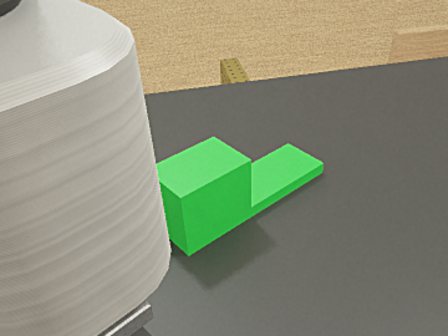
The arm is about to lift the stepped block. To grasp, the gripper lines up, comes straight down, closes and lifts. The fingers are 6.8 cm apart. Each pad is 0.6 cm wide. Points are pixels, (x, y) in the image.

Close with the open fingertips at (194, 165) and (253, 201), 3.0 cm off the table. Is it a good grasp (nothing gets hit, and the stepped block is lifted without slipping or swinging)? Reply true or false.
true
